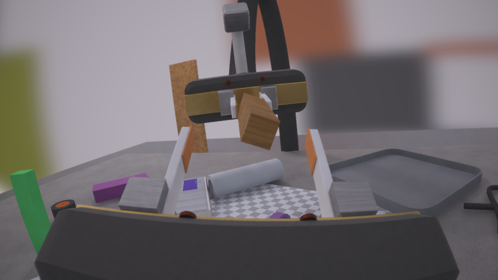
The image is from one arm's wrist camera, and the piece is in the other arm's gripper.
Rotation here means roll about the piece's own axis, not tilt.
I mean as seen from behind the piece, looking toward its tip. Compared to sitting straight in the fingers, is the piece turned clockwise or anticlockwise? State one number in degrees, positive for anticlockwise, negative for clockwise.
24.9
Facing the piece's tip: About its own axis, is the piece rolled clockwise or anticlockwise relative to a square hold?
clockwise
